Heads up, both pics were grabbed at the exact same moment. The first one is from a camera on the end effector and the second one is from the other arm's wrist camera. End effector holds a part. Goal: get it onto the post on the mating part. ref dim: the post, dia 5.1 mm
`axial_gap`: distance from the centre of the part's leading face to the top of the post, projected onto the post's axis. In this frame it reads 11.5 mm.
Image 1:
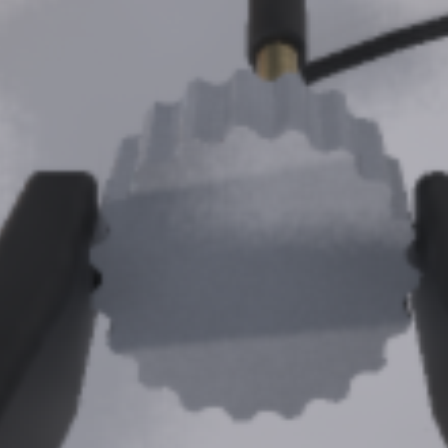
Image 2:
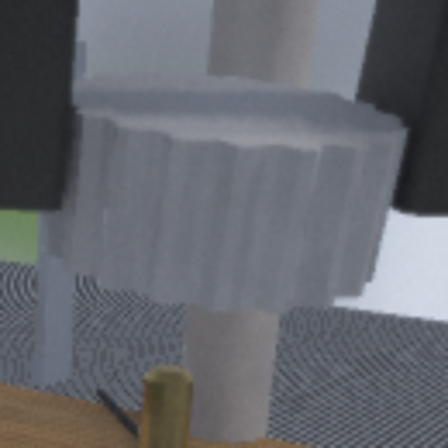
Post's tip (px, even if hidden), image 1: (278, 147)
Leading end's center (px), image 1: (255, 209)
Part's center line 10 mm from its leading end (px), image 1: (254, 258)
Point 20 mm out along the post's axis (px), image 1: (280, 266)
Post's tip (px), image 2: (169, 368)
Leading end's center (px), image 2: (205, 253)
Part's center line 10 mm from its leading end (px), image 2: (221, 148)
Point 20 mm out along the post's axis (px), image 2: (186, 161)
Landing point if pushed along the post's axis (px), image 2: (195, 368)
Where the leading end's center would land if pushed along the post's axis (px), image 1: (256, 144)
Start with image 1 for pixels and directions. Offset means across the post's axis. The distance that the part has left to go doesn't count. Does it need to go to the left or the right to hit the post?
right
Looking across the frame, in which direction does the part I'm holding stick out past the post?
To the left.
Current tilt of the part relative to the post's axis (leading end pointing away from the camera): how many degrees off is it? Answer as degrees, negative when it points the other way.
10
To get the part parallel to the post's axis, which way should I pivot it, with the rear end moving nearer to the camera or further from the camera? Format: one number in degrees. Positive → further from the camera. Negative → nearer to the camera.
10
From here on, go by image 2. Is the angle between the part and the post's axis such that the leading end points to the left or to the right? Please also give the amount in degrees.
Left, 3°
